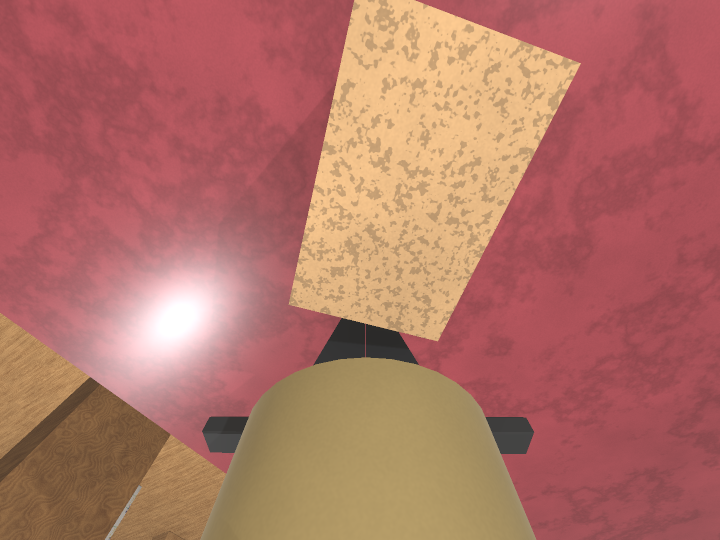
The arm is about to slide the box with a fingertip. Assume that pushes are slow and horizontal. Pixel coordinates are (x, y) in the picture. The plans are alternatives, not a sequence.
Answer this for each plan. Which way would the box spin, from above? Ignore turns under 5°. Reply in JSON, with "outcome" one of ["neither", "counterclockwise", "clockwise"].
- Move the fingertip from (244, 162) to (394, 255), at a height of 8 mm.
{"outcome": "counterclockwise"}
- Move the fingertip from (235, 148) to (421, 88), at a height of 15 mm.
{"outcome": "clockwise"}
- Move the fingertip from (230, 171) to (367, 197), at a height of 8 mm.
{"outcome": "counterclockwise"}
